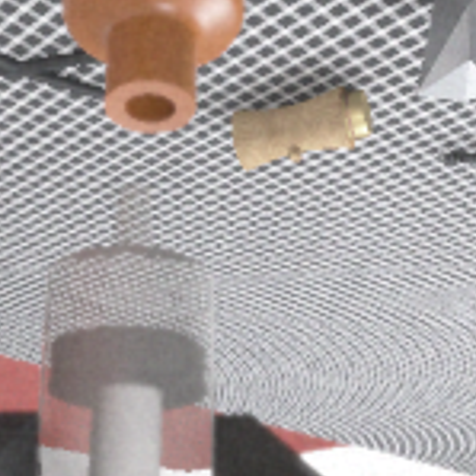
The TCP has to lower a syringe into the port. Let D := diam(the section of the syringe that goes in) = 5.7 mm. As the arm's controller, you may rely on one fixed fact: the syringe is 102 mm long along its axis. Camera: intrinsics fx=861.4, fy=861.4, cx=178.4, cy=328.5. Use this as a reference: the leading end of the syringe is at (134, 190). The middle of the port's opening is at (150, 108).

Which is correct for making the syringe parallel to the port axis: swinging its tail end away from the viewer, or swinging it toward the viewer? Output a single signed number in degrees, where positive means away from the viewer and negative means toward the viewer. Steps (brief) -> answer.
If it were straight, the syringe would be seen about 62° from end-on
It's seen about 62° from end-on
Its tail end leans 62 - 62 = 0°
Answer: 0

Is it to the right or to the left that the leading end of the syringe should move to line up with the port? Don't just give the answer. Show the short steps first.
Tip at (134, 190), port at (150, 108)
Gap along the axis ≈ 15.7 mm
Pushed straight in, it lands at (137, 98)
Its miss has a component of 12.9 px to the left
Scale that way ≈ 6.58 px/mm
Offset = 12.9 / 6.58 = 2.0 mm
Answer: right

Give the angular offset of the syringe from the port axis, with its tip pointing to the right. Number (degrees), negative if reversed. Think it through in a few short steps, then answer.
Tip at (134, 190)
30 mm back along its center line: (127, 391)
If it were straight, that would be at (127, 391)
The difference has a component of 0.1 px to the right
At about 7.51 px/mm, that's 0.1 / 7.51 = 0.0 mm
Its tail end leans asin(0.0 / 30) = 0° that way
Answer: 0

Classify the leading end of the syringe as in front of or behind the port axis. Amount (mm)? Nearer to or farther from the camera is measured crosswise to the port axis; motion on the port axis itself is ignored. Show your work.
Tip at (134, 190), port at (150, 108)
Gap along the axis ≈ 15.7 mm
Pushed straight in, it lands at (137, 98)
Its miss has a component of 9.9 px toward the viewer
Scale that way ≈ 3.77 px/mm
Offset = 9.9 / 3.77 = 2.6 mm
Answer: 2.6 mm in front

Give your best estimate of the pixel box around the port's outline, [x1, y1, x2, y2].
[124, 93, 176, 122]

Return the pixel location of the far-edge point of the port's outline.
(149, 122)

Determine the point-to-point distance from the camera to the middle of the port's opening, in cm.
13.7 cm

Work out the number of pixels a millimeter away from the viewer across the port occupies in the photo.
3.7
